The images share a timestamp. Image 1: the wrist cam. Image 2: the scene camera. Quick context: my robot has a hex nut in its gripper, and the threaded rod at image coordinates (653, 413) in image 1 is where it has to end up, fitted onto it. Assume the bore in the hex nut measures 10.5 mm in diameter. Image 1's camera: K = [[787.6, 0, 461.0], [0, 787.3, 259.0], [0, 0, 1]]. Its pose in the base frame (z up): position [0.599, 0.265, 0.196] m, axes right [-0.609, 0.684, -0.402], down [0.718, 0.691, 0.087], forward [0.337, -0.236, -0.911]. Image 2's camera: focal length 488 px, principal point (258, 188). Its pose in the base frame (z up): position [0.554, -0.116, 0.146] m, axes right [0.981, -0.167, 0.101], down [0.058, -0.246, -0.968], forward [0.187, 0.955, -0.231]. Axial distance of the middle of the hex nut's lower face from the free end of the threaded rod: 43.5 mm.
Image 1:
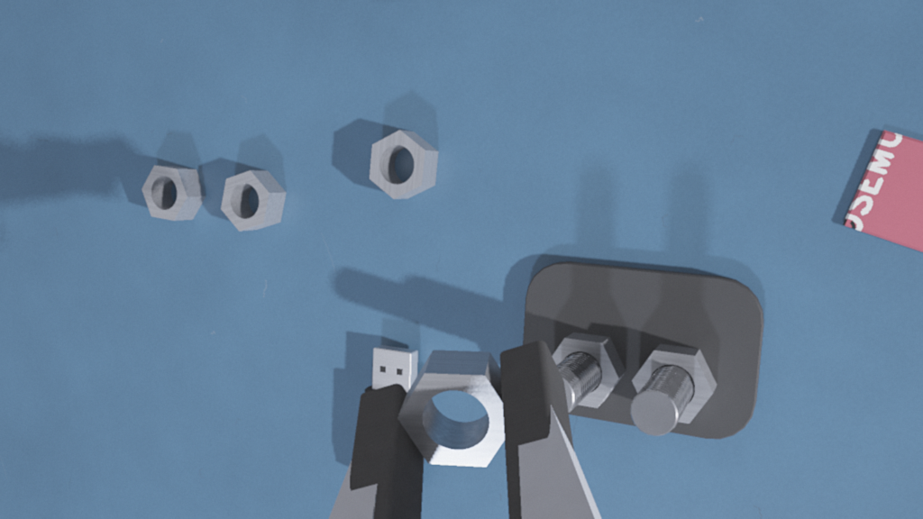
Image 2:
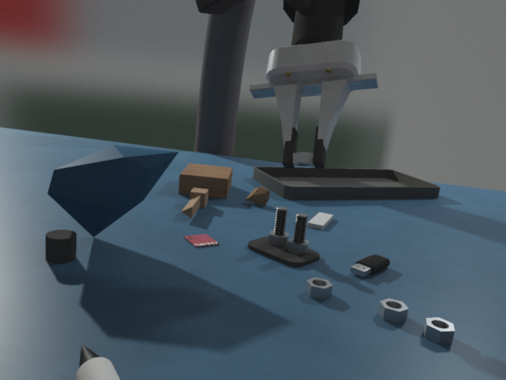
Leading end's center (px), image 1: (462, 394)
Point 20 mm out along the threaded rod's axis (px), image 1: (633, 442)
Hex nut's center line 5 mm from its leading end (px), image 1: (458, 409)
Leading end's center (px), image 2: (303, 164)
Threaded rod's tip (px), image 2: (282, 208)
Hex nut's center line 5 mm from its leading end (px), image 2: (303, 158)
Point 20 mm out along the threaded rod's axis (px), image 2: (284, 185)
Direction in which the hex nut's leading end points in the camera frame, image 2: [-0.03, 0.99, -0.13]
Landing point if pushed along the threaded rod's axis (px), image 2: (296, 217)
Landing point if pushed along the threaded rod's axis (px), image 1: (543, 344)
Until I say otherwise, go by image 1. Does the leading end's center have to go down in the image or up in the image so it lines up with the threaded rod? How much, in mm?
Down, 12.3 mm
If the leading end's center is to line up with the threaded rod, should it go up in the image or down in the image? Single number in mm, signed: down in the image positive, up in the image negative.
+12.3
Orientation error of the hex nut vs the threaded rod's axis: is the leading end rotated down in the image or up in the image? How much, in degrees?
Up, 14°
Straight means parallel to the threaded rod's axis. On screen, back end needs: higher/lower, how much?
Higher, 14°
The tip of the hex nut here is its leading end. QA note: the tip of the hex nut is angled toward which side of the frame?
Left
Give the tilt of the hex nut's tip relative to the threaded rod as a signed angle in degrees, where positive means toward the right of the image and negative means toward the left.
-16°
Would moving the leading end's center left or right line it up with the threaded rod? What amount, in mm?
Right, 23.7 mm
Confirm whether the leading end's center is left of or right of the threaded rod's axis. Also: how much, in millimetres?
Left, 23.7 mm
